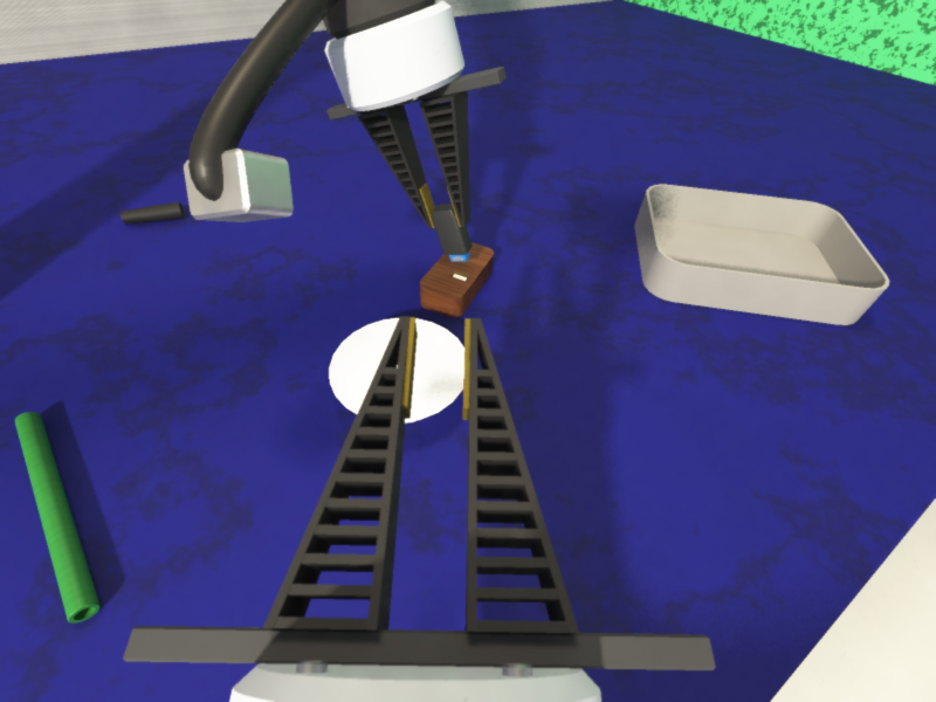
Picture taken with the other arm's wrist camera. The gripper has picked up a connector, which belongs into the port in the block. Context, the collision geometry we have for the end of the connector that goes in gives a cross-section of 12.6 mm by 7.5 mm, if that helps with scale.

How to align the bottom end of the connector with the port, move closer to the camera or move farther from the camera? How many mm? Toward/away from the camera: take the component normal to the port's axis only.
0.0 mm
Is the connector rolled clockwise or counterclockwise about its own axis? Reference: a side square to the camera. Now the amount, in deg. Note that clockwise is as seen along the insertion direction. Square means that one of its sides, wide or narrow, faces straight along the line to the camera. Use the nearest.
Clockwise, 33.4 degrees
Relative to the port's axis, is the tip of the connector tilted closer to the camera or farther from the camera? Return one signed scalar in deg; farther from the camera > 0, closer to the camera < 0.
-7.2
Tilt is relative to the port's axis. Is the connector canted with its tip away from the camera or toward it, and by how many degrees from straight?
Tip toward the camera, 7.2°
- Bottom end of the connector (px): (460, 258)
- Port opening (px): (460, 275)
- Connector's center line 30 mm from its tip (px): (448, 220)
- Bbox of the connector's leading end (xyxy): [451, 255, 470, 261]
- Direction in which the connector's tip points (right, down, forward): [0.26, 0.74, 0.62]
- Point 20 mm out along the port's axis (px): (461, 253)
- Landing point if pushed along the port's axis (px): (460, 275)
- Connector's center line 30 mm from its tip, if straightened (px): (462, 221)
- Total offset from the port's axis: 0.1 mm
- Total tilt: 19.1 degrees
